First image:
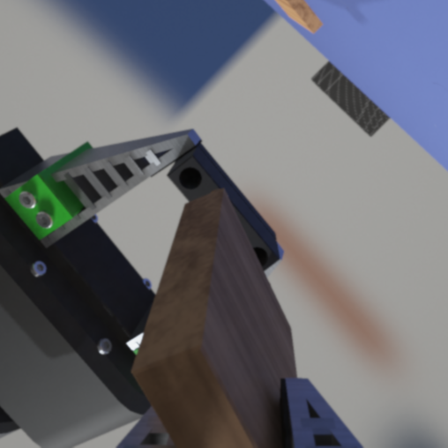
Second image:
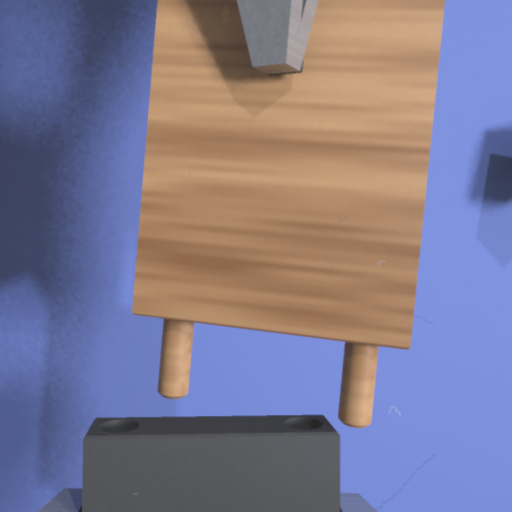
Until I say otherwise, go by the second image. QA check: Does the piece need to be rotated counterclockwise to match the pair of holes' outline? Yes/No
Yes

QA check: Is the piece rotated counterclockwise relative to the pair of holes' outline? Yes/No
No

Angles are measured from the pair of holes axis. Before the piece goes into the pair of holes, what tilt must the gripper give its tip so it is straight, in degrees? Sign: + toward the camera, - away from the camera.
+4°

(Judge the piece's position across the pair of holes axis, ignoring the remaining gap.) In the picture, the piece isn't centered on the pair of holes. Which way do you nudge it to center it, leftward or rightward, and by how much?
Leftward, 7.8 mm

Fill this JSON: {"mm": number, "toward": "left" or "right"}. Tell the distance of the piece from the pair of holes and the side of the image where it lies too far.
{"mm": 7.8, "toward": "right"}

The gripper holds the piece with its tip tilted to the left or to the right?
The tip is tilted to the left.

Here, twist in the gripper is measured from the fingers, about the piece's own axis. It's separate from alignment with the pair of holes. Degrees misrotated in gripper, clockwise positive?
-25°

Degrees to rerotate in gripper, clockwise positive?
+25°

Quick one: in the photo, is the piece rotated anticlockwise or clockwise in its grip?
It's rotated anticlockwise in its grip.
